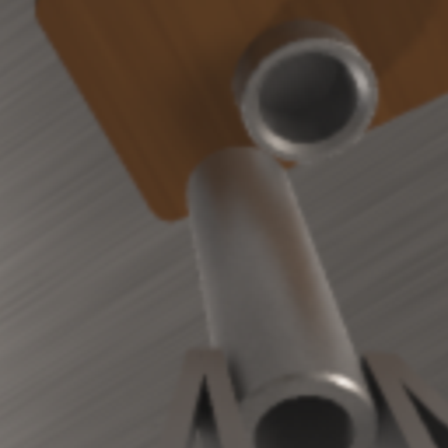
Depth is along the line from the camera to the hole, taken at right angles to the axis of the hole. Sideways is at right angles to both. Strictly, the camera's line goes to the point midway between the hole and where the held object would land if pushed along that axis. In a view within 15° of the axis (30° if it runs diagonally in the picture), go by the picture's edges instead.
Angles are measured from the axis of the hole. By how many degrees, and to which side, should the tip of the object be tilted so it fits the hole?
2° to the left
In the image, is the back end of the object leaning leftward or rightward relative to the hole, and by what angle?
Leftward, 2°
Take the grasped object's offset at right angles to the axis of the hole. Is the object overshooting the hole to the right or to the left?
left
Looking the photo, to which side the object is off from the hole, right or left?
Left
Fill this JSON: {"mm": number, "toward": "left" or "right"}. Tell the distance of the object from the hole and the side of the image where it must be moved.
{"mm": 21, "toward": "right"}
